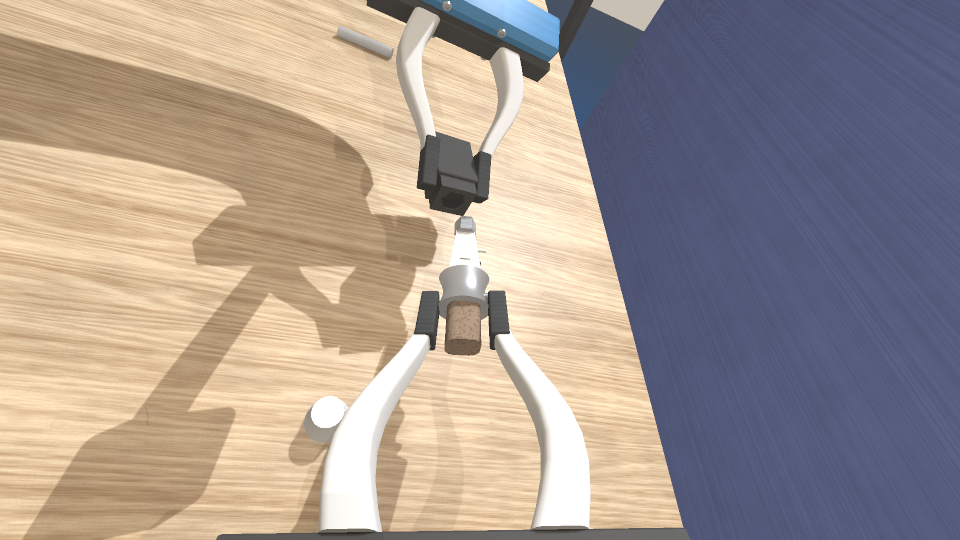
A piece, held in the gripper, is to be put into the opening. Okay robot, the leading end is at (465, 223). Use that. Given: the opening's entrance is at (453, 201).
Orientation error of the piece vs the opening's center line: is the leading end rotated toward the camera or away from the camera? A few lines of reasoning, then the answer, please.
Leading end at (465, 223)
50 mm back along its center line: (463, 292)
If it were straight, that would be at (478, 300)
The difference has a component of 8.2 px toward the camera
At about 1.01 px/mm, that's 8.2 / 1.01 = 8.1 mm
Its back end leans asin(8.1 / 50) = 9° that way, so its leading end points away from the camera
Answer: Away

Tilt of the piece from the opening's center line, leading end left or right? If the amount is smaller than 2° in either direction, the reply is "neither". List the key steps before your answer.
Leading end at (465, 223)
50 mm back along its center line: (463, 292)
If it were straight, that would be at (478, 300)
The difference has a component of 13.3 px left
At about 2.1 px/mm, that's 13.3 / 2.1 = 6.3 mm
Its back end leans asin(6.3 / 50) = 7° that way, so its leading end points right
Answer: Right

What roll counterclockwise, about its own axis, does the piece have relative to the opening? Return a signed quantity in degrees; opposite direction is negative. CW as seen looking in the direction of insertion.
18

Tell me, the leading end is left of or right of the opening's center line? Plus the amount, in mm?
Right, 4.8 mm

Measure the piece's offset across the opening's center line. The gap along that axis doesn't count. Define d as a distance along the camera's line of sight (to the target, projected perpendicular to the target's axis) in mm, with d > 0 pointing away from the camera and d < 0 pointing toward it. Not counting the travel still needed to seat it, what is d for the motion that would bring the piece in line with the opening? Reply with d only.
-14.5

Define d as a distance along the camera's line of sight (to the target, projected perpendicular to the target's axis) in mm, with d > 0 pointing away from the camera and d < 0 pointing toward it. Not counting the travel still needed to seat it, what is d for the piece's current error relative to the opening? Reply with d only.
14.5
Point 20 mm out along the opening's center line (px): (457, 230)
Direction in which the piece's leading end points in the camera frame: [-0.01, -0.74, 0.67]
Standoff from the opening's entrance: 3.7 mm
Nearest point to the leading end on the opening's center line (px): (453, 206)
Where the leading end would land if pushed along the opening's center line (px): (464, 218)
